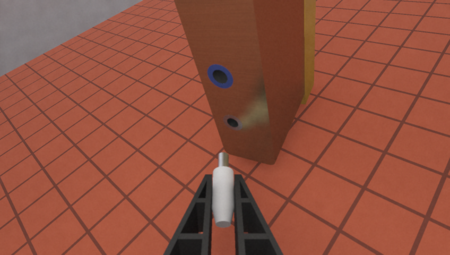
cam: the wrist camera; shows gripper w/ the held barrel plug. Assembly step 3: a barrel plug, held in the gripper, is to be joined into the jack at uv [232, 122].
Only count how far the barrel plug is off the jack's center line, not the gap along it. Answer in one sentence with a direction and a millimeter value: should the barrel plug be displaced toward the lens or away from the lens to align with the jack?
It should be displaced 14.0 mm toward the lens.
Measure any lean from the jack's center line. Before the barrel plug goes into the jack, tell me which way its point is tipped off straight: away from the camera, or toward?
Away
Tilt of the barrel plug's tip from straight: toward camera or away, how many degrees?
Away, 14°
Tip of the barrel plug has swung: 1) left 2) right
1
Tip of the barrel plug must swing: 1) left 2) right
2
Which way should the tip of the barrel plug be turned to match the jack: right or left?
Right
